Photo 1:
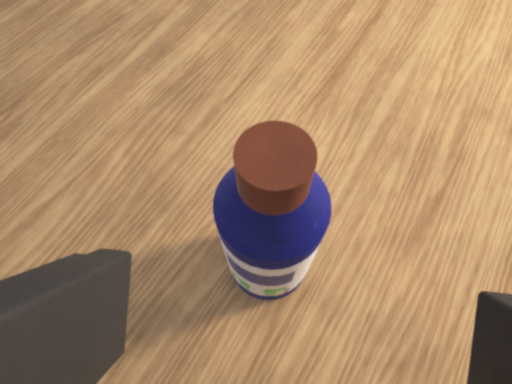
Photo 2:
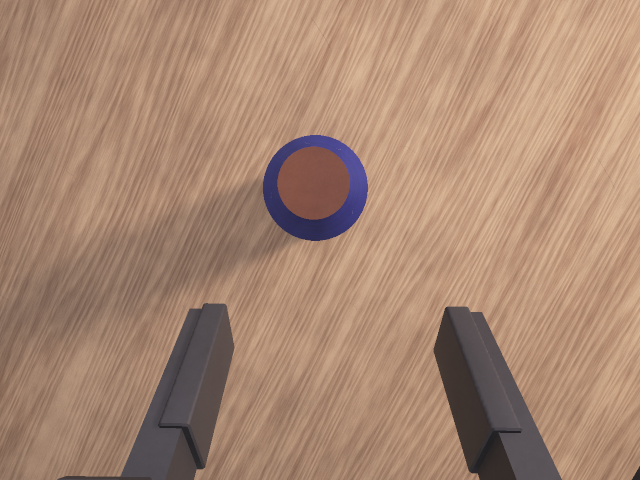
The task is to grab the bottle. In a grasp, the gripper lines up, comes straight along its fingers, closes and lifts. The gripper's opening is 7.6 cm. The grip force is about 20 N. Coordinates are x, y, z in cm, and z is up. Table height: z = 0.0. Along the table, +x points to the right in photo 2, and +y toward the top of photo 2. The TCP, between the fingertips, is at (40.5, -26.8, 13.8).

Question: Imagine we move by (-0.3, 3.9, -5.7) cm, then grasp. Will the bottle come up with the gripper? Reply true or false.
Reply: true

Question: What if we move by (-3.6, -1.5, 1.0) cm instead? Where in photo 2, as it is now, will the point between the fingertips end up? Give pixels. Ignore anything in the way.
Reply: (231, 378)

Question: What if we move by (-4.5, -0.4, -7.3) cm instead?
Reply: (251, 293)

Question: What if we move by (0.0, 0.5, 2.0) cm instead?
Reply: (336, 334)

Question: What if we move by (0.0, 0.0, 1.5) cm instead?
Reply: (336, 342)

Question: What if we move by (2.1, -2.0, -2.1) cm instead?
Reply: (381, 358)

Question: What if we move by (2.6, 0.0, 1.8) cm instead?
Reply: (418, 346)

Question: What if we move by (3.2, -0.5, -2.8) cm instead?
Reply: (403, 318)

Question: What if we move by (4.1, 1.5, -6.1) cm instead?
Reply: (407, 262)
